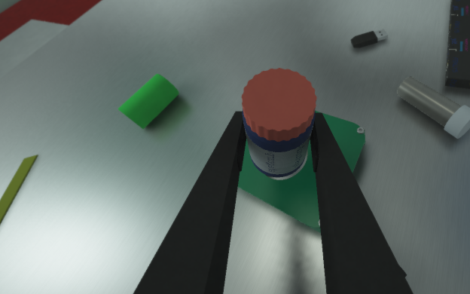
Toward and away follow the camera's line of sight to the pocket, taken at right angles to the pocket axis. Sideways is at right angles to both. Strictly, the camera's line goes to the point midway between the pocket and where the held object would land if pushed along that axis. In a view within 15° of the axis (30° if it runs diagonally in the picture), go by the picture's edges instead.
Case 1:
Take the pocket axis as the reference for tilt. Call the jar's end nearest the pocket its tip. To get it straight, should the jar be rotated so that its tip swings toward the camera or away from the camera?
Toward the camera

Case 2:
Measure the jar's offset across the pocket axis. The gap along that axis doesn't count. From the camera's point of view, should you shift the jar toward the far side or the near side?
The far side

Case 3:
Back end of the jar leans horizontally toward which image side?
Right

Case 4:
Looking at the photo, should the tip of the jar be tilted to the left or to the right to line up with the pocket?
To the right.

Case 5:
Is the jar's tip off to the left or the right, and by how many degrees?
The left, 12.1°
